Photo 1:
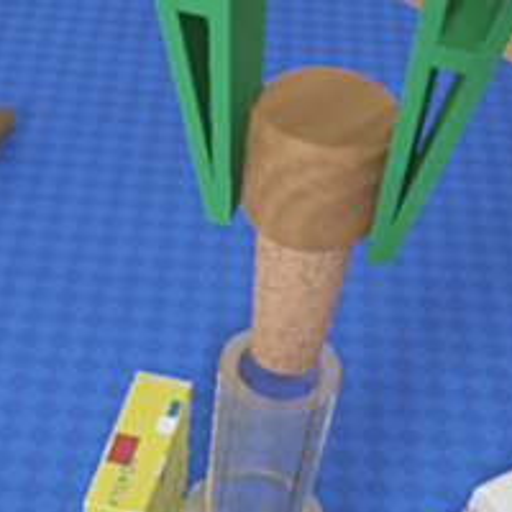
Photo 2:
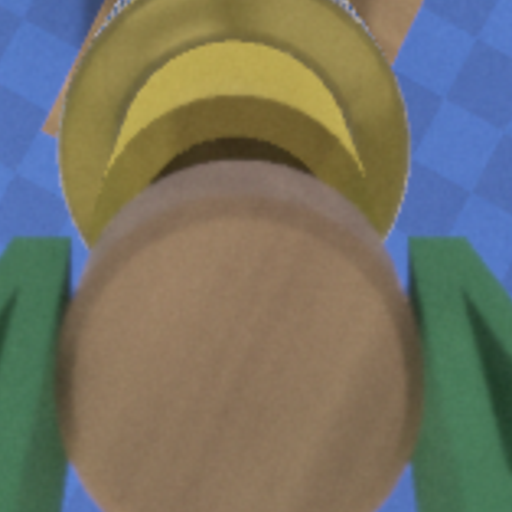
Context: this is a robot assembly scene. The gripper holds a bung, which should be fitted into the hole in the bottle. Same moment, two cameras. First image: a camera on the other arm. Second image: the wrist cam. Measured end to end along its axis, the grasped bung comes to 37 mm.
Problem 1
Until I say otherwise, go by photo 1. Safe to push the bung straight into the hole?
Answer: Yes. It's lined up and straight, so push it straight in.
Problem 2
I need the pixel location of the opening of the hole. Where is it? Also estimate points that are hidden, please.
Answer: (280, 368)
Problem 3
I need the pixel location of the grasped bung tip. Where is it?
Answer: (285, 348)
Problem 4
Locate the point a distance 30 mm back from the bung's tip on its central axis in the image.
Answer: (318, 165)
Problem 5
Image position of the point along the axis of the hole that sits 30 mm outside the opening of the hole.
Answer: (310, 194)
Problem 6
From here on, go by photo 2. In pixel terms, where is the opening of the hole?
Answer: (235, 241)
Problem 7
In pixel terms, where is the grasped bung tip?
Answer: (239, 247)
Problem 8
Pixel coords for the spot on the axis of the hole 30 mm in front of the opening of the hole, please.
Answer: (236, 343)
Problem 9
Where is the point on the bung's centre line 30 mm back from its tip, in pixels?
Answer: (239, 353)
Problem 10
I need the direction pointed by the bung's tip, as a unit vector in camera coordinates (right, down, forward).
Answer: [0.00, 0.06, 1.00]
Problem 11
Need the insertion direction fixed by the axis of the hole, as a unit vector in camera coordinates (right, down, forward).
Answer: [0.00, 0.05, 1.00]
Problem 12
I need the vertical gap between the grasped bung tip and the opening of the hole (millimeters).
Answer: 3.8 mm
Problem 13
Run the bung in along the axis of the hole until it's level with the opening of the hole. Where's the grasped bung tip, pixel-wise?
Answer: (239, 237)
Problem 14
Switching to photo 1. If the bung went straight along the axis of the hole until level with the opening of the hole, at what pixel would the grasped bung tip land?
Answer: (282, 367)
